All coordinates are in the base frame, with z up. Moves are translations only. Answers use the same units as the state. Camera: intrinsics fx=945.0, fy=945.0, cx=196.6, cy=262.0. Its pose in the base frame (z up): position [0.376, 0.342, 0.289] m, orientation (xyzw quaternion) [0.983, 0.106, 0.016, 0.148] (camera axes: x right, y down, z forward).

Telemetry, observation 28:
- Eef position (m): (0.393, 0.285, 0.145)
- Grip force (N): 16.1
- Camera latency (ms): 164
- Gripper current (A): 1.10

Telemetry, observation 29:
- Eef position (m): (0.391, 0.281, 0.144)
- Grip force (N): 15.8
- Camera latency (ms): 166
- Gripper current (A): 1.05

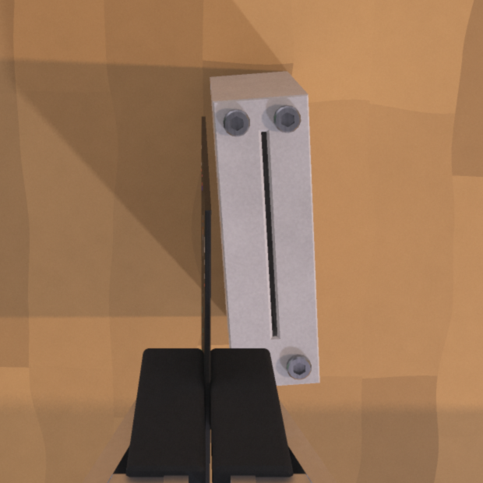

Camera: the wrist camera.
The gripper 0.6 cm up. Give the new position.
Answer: (0.391, 0.281, 0.150)
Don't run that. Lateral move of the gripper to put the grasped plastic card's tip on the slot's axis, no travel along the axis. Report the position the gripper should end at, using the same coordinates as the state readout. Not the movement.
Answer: (0.409, 0.278, 0.144)
